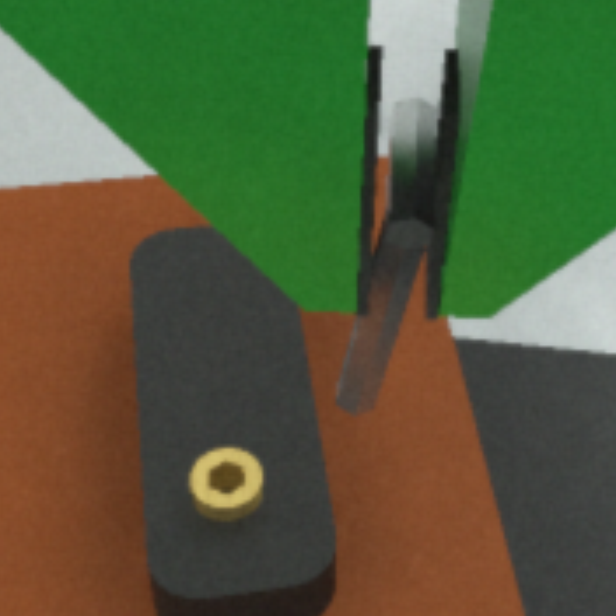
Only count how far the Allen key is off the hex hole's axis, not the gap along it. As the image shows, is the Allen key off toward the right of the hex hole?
Yes
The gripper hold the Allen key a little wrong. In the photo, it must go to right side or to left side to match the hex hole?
Left side
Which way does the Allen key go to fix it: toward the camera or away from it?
Away from the camera, 5 mm.
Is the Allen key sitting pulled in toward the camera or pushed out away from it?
Pulled in toward the camera, 5 mm.
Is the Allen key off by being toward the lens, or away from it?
Toward the lens, 5 mm.
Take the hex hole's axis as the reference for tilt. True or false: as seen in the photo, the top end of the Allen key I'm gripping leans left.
False
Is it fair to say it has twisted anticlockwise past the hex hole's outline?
No
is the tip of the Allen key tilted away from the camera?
yes
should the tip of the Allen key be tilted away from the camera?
no
